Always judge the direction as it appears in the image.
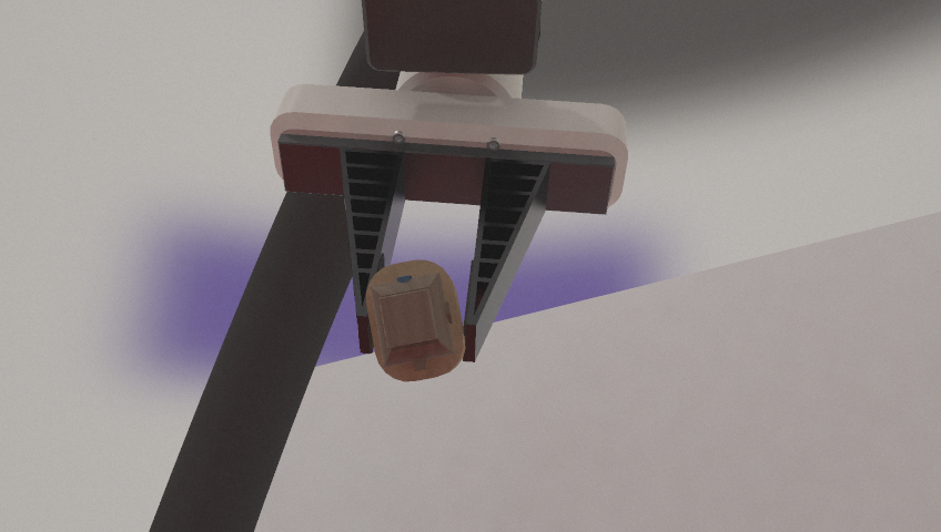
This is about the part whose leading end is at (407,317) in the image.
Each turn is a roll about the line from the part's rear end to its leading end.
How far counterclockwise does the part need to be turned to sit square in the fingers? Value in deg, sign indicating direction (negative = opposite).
-15
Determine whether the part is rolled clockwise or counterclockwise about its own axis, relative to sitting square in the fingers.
counterclockwise
